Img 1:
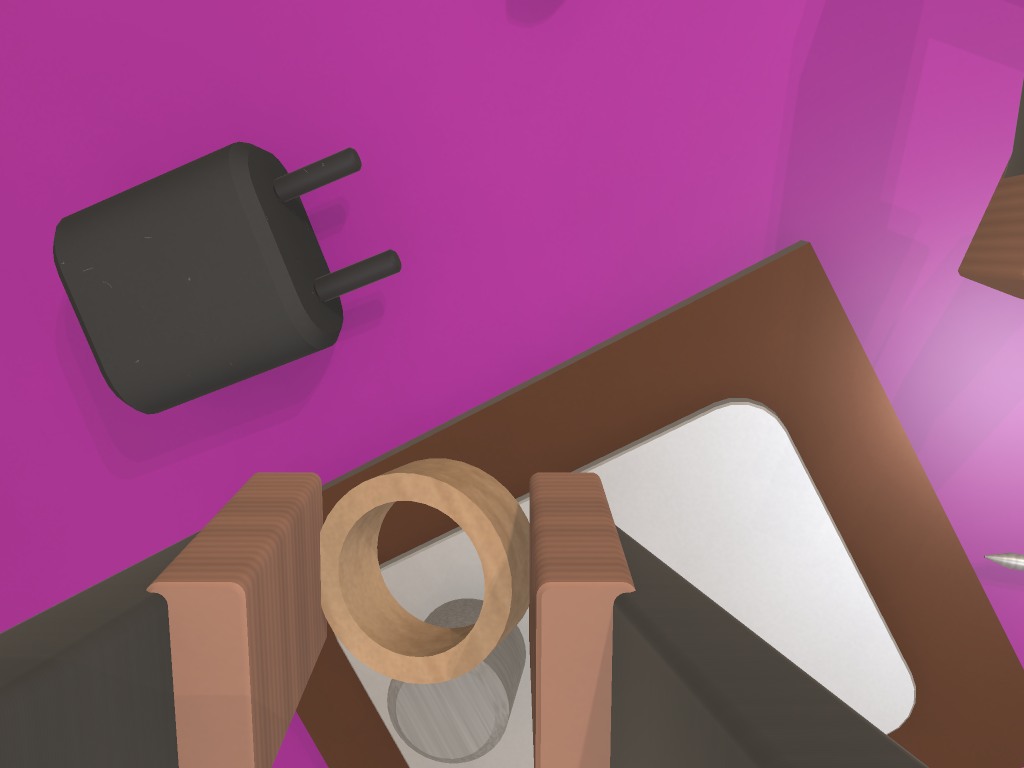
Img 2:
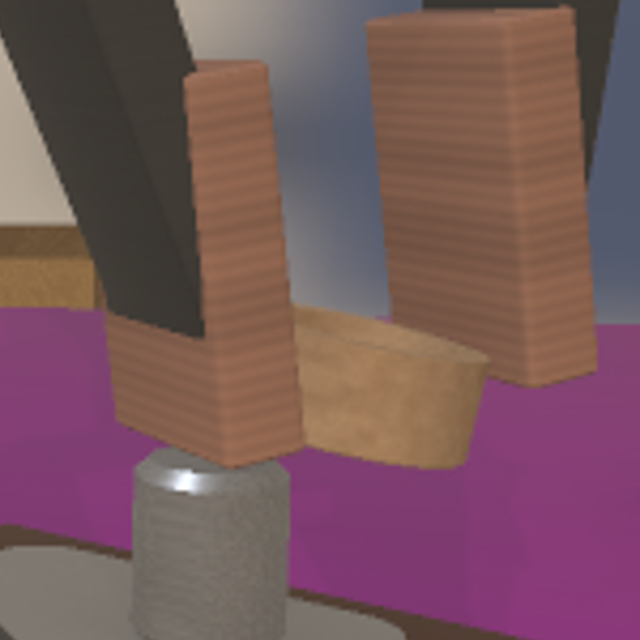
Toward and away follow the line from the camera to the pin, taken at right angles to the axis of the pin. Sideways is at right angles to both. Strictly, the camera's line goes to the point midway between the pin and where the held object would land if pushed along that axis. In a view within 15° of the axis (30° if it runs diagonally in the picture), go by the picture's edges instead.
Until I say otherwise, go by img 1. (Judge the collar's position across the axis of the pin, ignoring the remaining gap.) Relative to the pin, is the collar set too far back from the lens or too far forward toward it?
Too far forward toward the lens, 28.4 mm.

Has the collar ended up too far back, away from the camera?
No

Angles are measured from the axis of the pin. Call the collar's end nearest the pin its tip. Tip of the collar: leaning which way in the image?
Right

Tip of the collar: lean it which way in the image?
Left
